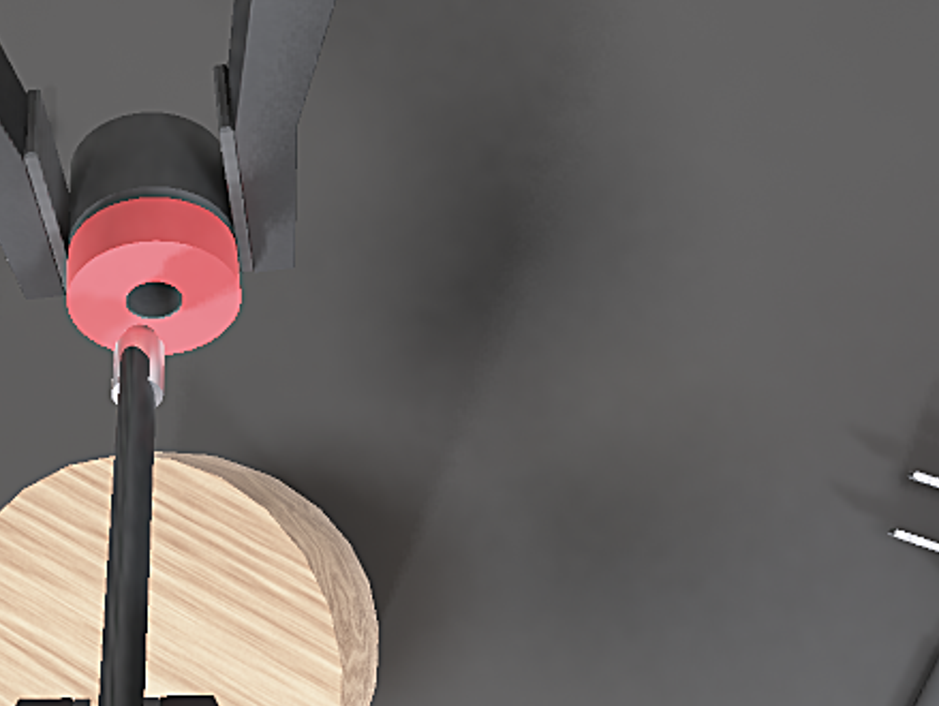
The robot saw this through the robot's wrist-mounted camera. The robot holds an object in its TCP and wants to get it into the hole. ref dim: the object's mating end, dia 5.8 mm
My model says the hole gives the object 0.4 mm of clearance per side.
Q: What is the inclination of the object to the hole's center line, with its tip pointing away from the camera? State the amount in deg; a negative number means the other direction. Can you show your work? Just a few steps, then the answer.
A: If it were straight, the object would be seen about 50° from end-on
It's seen about 48° from end-on
Its tail end leans 50 - 48 = 2° closer to the camera, so its tip points farther from the camera
So: +2
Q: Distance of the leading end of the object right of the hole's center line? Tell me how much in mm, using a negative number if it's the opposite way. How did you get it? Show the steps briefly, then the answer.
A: Tip at (140, 334), hole at (154, 301)
Gap along the axis ≈ 5.2 mm
Pushed straight in, it lands at (139, 301)
Its miss has a component of 14.5 px left
Scale that way ≈ 8.38 px/mm
Offset = 14.5 / 8.38 = 1.7 mm
So: -1.7
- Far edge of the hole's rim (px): (154, 318)
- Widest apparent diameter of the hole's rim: 55 px
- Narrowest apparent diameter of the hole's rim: 36 px
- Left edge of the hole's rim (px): (126, 301)
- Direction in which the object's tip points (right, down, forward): [0.03, -0.71, 0.70]
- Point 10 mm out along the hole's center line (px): (156, 367)
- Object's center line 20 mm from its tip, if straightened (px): (144, 479)
